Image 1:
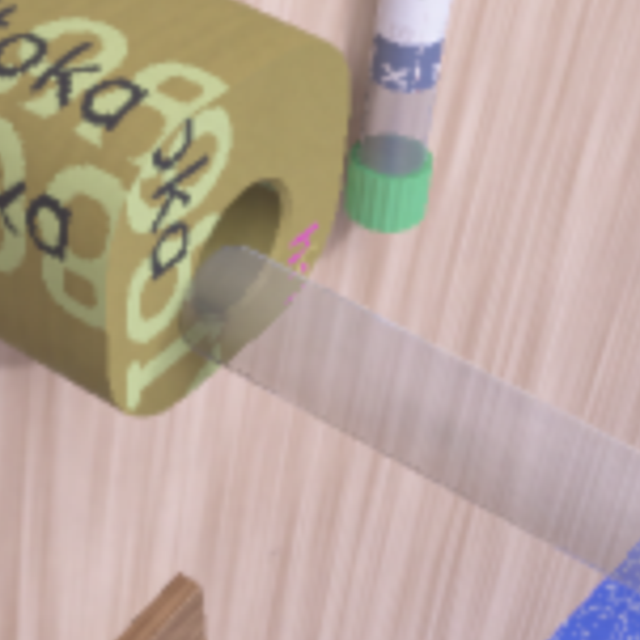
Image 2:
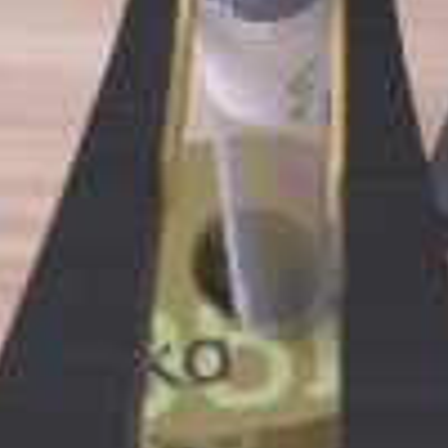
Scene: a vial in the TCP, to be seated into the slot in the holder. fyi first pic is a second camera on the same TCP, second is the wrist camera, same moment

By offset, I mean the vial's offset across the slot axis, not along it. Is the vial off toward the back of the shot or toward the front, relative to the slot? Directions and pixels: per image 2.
Toward the front

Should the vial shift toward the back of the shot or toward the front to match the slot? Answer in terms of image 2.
Toward the back

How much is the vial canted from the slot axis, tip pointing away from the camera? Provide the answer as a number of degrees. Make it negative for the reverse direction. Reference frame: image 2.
0

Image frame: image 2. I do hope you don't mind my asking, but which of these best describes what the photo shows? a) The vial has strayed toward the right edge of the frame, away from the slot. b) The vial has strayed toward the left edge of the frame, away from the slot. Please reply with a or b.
a
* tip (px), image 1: (211, 294)
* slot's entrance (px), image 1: (243, 251)
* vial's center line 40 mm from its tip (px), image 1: (562, 480)
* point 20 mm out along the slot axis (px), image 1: (410, 339)
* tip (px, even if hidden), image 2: (282, 298)
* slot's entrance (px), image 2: (258, 261)
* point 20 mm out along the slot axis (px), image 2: (253, 183)
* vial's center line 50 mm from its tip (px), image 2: (270, 83)
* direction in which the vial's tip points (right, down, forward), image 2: [0.04, 0.56, 0.83]
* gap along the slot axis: 0.2 mm
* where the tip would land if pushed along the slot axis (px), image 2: (282, 298)
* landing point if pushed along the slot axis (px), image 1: (210, 293)
